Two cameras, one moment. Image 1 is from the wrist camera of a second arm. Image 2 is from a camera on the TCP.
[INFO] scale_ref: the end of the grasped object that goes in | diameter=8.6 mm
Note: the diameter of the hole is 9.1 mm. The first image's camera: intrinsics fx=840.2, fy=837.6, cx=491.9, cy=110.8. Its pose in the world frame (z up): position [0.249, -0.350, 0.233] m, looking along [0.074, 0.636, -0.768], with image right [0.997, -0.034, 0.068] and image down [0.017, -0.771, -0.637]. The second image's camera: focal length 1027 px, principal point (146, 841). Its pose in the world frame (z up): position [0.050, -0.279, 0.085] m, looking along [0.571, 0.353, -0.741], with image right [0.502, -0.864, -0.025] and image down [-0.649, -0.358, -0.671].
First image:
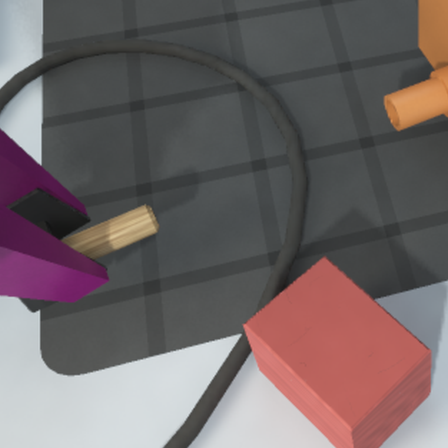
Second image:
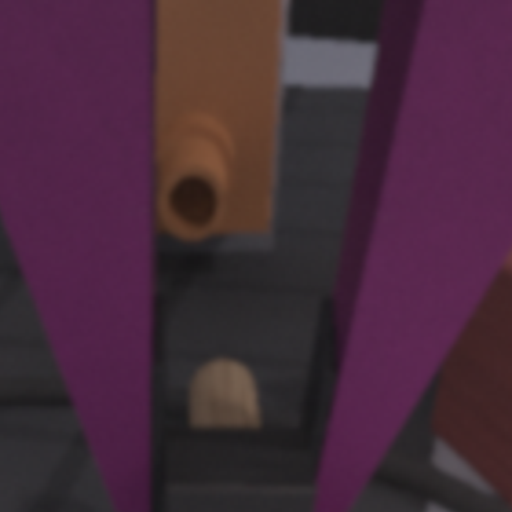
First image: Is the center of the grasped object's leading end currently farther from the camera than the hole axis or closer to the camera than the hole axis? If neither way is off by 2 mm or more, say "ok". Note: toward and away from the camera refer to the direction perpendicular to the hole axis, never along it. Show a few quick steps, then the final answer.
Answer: The first image: tip at (155, 216), hole at (392, 113)
The second image: tip at (221, 389), hole at (192, 203)
Let g be the gap along the axis, d the offset away from the first image's camera, and s the offset downward in the first image
s ≈ 3.4 mm
In the first image it looks 72.9 mm out along the axis: 0.97 g + 0.26 d = 72.9
In the second image it looks 20.9 mm out along the axis: 0.28 g + 0.78 d + 0.56 s = 20.9
Solving: g = 75.9 mm, d = -2.9 mm
So: Closer

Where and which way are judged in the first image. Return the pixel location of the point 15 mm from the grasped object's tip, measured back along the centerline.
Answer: (101, 239)

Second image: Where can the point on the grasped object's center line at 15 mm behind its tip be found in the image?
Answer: (226, 446)

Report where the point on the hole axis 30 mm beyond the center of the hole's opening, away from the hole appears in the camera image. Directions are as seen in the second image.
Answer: (191, 263)

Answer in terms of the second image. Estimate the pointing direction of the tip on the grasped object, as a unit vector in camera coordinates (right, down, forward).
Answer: [0.01, -0.76, 0.65]

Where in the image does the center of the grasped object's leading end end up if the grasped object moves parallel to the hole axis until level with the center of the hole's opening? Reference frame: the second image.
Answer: (216, 202)

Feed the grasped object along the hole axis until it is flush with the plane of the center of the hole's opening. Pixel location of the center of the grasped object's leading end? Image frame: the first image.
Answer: (398, 122)
